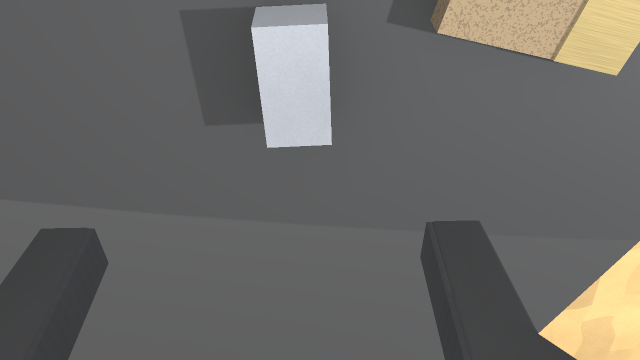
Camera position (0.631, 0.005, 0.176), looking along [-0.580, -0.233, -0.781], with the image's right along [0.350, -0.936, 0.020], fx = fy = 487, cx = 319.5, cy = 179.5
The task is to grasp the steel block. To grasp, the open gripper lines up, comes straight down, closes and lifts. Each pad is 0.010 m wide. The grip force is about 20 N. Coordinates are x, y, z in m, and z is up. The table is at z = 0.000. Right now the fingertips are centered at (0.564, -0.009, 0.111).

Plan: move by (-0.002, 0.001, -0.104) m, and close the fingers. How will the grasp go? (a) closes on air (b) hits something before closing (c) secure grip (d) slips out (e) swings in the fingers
c

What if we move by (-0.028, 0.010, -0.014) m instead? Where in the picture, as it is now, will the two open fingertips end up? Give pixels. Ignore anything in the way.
(70, 268) and (322, 263)

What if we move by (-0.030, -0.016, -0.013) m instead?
(173, 302) and (413, 297)
